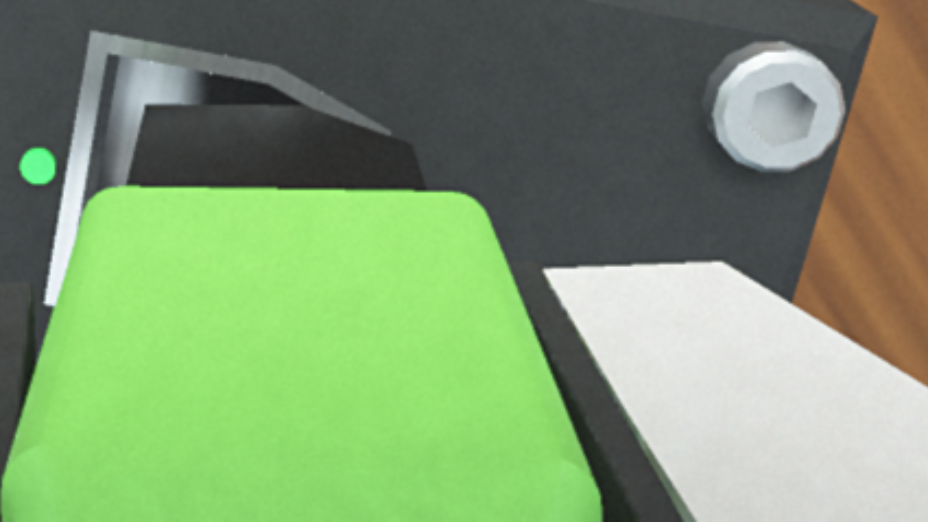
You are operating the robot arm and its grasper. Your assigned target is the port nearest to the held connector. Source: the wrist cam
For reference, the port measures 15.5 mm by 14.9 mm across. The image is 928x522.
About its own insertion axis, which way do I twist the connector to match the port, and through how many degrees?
Clockwise, through 10 degrees.

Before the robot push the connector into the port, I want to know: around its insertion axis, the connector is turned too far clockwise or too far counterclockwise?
Too far counterclockwise

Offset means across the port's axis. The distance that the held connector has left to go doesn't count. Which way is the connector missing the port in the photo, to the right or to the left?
It's missing it to the right.

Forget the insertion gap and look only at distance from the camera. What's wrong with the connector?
Too far from the camera.

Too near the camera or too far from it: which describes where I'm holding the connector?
Too far from it.
